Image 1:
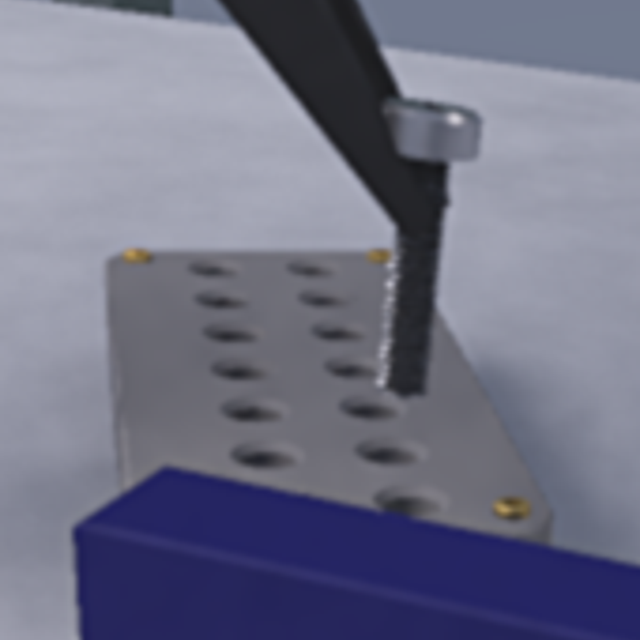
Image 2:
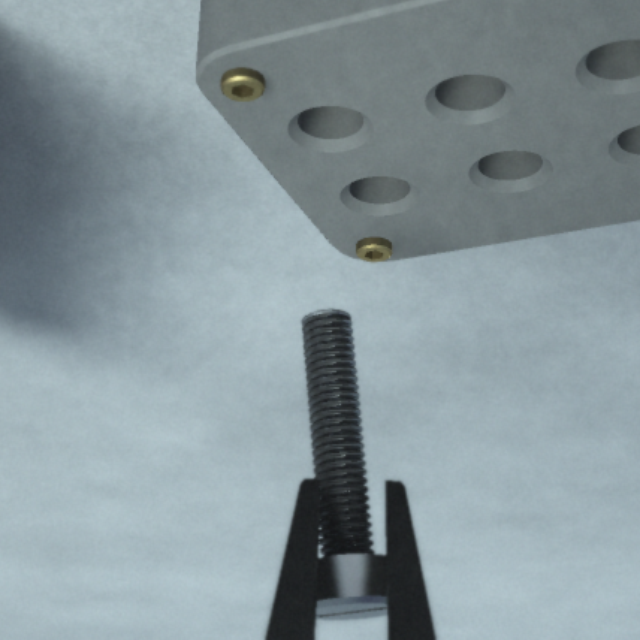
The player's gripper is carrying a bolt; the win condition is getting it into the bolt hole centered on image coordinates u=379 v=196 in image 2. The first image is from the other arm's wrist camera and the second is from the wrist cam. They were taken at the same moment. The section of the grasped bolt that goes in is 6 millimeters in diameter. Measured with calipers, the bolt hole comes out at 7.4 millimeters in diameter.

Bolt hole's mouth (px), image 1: [411, 500]
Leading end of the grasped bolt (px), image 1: [401, 392]
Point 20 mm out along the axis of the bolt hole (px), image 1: [416, 345]
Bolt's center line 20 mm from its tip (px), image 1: [420, 222]
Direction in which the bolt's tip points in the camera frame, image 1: [-0.15, 0.91, 0.37]
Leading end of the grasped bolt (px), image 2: [326, 317]
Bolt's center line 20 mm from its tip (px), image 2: [341, 490]
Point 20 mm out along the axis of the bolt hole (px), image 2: [380, 349]
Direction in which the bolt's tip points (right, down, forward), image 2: [-0.05, -0.90, 0.44]
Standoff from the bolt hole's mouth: 16.3 mm
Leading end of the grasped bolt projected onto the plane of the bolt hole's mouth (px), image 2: [328, 195]
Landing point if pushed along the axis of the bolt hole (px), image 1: [398, 519]
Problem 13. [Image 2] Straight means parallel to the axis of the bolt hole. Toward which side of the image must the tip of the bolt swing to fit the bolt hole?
Right
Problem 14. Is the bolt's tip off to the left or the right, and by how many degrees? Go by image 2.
The left, 5°
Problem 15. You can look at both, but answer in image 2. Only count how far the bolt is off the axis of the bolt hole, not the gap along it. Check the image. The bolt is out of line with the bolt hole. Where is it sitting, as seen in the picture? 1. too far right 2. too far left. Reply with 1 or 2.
2
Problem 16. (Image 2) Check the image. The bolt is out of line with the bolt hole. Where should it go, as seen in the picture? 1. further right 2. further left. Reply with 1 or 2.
1
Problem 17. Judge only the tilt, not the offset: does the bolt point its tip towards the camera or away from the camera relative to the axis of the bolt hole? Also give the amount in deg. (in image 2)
4° towards
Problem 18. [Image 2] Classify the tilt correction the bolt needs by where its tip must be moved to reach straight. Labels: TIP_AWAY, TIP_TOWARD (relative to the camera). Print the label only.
TIP_AWAY
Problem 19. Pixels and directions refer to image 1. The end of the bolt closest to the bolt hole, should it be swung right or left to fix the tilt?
It should be swung right.
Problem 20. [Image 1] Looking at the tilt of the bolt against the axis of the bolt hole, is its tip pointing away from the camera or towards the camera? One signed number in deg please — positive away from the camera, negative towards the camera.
-5
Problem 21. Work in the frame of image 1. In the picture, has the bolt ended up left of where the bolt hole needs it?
Yes
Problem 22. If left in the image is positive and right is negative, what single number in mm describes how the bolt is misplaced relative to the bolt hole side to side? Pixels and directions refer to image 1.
+1.5 mm
